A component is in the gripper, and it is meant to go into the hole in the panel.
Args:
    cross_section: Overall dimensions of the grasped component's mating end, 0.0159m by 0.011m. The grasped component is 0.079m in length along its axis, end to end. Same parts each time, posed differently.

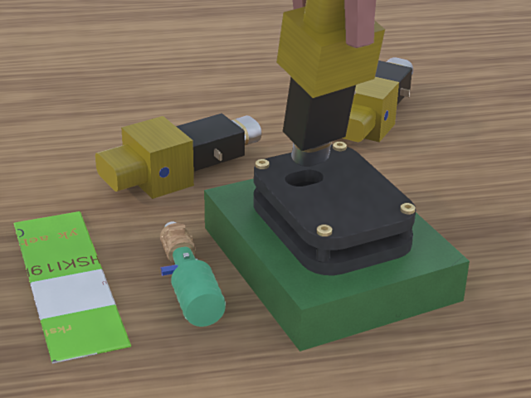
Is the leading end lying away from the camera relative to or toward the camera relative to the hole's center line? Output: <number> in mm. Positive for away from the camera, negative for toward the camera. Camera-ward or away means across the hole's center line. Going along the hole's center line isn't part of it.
1.0
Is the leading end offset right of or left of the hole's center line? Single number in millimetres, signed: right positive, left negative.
1.9
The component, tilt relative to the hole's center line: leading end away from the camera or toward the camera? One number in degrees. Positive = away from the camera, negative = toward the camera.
10
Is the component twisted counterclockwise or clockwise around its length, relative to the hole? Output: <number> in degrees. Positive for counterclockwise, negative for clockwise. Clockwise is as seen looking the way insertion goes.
8
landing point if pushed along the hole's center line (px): (309, 176)
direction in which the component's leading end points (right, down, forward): [-0.11, 0.74, 0.67]

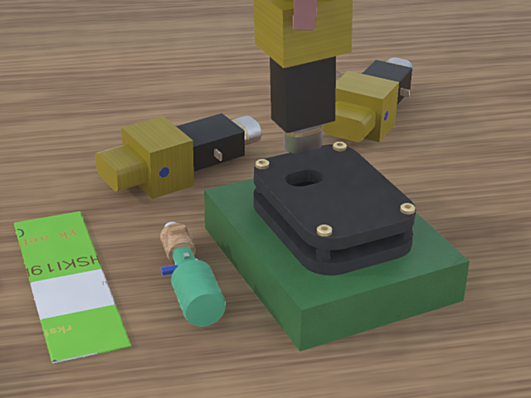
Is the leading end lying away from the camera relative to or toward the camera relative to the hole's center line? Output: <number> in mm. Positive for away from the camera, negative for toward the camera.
-1.3
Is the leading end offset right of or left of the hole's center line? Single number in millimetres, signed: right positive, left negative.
-0.9
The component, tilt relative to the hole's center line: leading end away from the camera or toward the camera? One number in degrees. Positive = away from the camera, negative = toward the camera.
0
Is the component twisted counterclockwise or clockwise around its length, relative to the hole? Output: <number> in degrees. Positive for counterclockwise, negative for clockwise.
0
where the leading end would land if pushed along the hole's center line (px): (301, 179)
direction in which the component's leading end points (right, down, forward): [0.03, 0.84, 0.53]

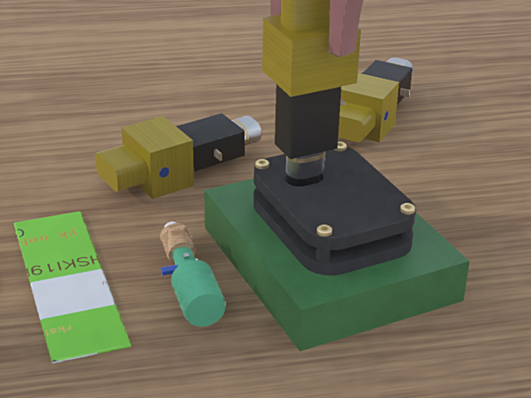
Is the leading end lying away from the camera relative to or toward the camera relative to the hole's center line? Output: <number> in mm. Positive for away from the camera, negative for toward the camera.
0.0
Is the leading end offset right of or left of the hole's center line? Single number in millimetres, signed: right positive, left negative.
0.1
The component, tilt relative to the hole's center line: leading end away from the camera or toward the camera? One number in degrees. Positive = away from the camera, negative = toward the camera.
0
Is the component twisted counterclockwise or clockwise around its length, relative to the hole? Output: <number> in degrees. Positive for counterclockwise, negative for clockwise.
0
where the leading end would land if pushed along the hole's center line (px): (304, 178)
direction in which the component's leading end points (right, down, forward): [-0.02, 0.84, 0.54]

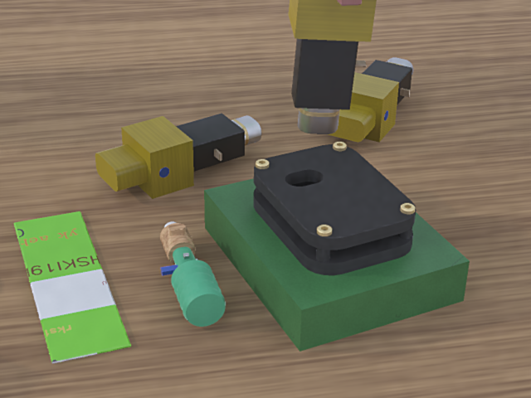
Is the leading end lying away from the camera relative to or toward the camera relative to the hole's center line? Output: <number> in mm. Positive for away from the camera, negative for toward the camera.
2.3
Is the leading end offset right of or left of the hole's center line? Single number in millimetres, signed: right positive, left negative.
4.2
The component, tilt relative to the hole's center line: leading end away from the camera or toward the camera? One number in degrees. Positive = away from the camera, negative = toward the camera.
-2
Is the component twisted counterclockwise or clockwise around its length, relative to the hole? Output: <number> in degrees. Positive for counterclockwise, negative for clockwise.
-21
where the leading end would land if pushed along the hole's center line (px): (314, 175)
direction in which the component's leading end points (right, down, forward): [-0.08, 0.86, 0.50]

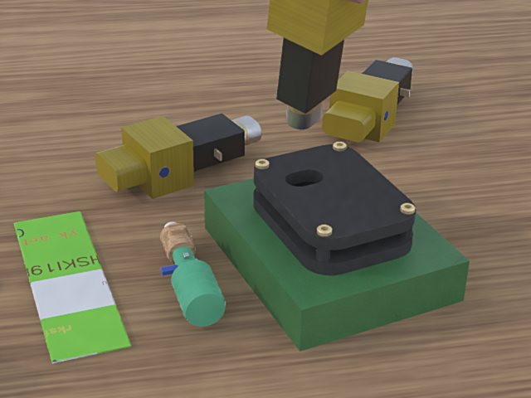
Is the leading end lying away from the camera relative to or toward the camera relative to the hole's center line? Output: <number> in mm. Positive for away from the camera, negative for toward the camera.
2.3
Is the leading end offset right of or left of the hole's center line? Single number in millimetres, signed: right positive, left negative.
-1.4
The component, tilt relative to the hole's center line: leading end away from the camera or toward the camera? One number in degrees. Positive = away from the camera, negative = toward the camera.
8
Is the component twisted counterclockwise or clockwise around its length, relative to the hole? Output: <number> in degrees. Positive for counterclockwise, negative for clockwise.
28
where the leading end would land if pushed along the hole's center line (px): (301, 175)
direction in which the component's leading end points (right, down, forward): [-0.09, 0.75, 0.65]

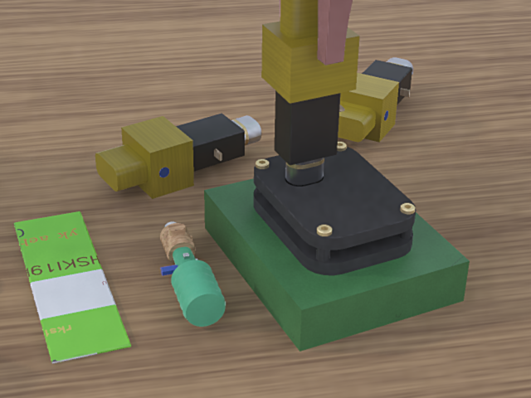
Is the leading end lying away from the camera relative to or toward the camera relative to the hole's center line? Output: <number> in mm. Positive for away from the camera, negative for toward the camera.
0.0
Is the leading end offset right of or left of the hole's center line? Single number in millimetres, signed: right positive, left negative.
0.0
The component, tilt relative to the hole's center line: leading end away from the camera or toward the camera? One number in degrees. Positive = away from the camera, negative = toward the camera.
0
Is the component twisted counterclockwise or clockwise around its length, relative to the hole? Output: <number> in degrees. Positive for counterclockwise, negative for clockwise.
0
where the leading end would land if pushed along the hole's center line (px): (304, 178)
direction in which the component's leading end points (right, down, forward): [-0.01, 0.85, 0.53]

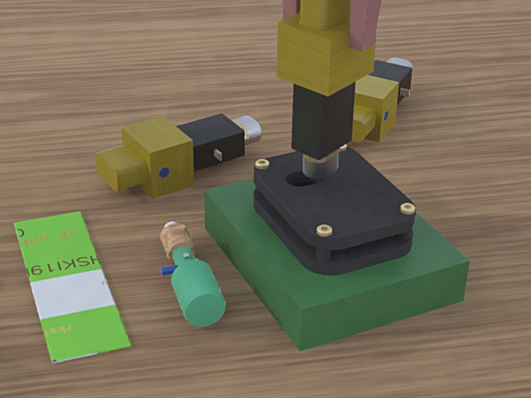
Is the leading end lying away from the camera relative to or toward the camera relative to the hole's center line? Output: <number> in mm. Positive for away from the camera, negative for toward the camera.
-3.9
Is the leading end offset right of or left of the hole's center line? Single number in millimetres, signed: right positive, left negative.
6.2
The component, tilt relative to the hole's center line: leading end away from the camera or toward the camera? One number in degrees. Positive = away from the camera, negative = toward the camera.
0
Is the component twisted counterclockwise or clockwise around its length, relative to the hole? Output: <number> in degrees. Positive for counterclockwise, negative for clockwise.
24
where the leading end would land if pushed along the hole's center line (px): (319, 183)
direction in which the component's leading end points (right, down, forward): [-0.01, 0.85, 0.53]
